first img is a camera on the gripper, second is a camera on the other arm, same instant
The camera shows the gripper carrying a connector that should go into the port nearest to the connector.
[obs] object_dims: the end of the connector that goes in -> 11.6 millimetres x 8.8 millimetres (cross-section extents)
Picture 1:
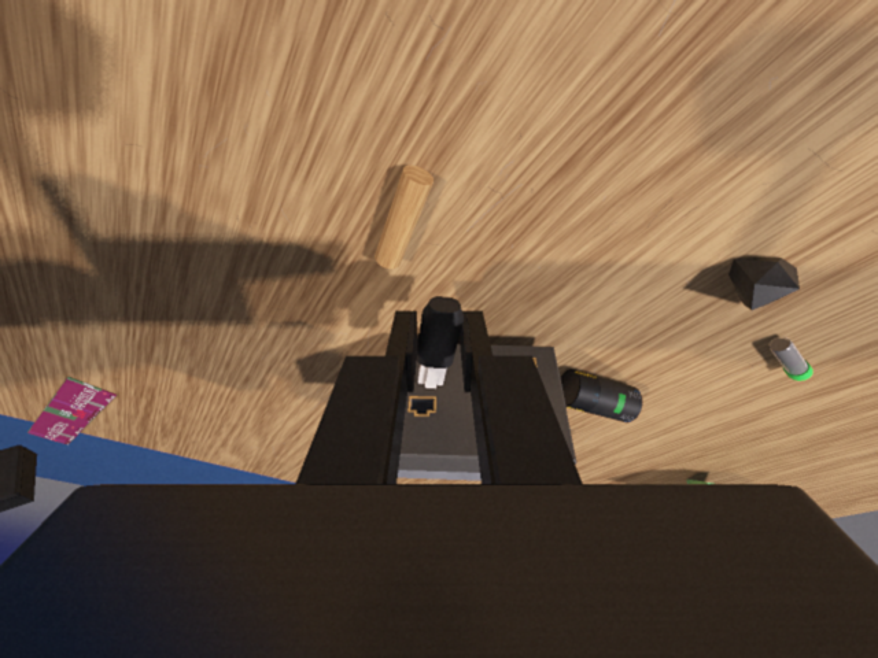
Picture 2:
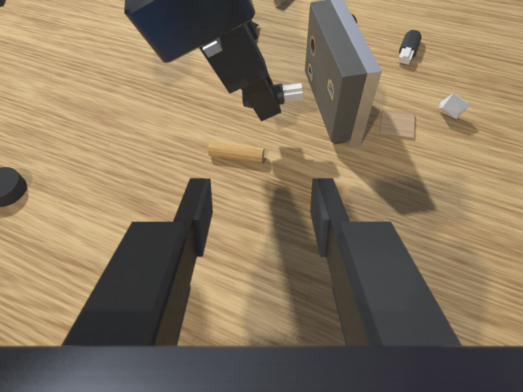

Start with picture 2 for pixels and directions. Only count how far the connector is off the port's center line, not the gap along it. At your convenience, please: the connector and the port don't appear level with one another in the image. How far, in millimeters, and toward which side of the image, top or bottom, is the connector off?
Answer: Toward the top, 2 mm
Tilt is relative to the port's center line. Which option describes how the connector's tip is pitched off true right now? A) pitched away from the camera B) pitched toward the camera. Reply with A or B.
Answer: B
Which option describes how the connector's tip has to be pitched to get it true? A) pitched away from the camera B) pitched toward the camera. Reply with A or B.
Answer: A
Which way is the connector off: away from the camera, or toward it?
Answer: away
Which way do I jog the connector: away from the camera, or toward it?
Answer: toward
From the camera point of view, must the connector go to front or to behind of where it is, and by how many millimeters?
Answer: To front, 4 mm
